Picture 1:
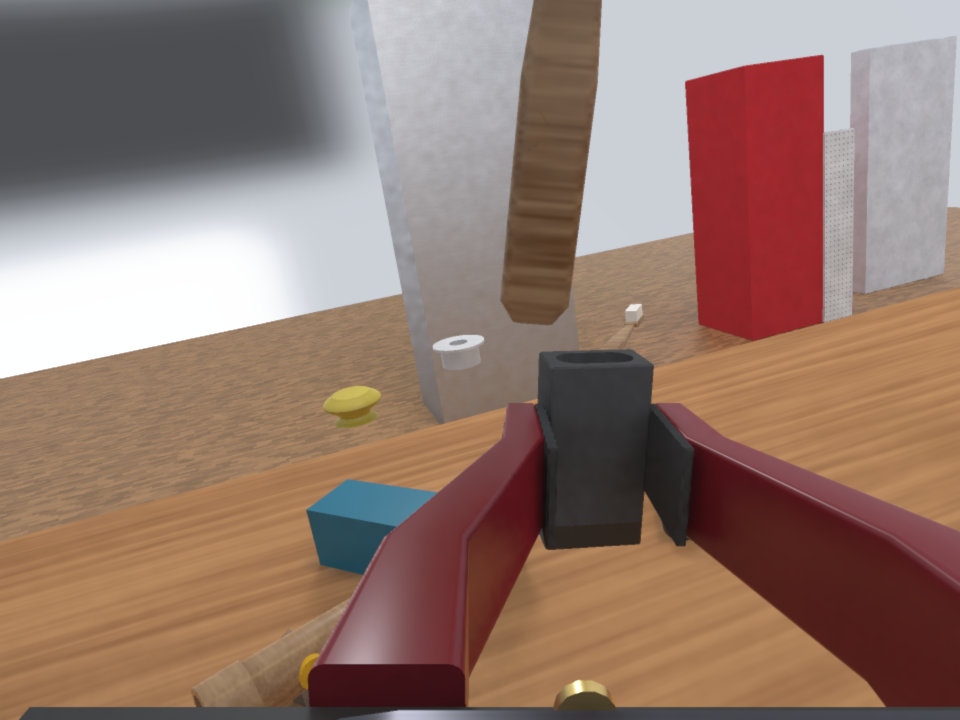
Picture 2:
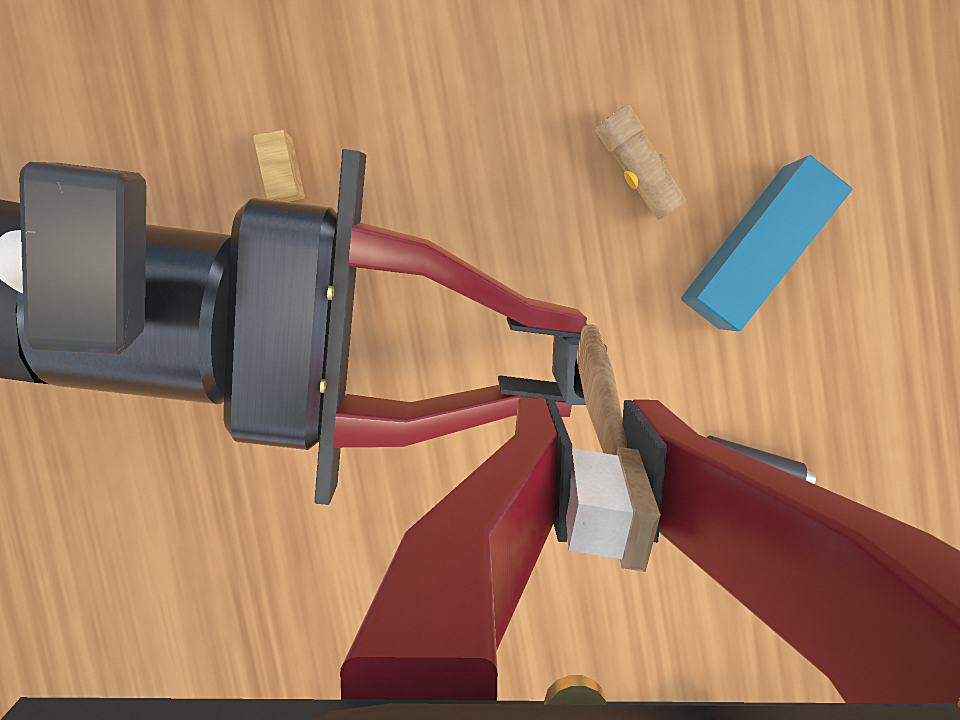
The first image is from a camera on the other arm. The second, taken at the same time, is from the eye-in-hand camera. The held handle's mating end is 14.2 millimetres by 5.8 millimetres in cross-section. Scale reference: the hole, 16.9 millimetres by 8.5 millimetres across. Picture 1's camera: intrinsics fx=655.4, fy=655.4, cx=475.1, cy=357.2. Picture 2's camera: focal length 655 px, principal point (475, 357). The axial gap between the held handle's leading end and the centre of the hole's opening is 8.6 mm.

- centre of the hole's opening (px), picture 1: (594, 357)
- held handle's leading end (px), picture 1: (532, 321)
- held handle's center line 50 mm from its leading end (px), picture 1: (561, 56)
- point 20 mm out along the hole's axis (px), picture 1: (599, 264)
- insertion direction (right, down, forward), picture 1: [0.00, 0.97, 0.26]
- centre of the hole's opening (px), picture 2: (586, 375)
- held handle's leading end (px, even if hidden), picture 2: (587, 341)
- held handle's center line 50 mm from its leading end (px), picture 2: (601, 394)
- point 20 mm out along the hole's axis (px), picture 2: (596, 392)
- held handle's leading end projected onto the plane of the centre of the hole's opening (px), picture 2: (582, 336)
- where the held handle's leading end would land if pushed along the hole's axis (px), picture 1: (531, 361)

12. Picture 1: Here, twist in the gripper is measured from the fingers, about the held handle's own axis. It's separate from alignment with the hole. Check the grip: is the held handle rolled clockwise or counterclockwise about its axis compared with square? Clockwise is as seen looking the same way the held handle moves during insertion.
clockwise

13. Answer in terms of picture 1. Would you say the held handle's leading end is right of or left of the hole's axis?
left

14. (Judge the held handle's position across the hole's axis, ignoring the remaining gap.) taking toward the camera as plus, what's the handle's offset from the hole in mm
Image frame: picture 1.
+6 mm

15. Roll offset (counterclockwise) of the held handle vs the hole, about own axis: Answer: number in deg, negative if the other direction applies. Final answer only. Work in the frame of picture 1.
-7

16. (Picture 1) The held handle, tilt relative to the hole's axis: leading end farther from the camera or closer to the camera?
farther

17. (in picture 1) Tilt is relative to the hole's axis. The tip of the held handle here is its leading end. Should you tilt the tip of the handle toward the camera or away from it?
toward

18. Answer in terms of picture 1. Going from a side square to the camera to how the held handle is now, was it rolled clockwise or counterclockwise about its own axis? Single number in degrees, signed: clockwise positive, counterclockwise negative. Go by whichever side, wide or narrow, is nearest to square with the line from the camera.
-6

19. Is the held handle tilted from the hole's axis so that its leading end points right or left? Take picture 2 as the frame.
right

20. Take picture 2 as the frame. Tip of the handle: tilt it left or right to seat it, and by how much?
Left by 5°
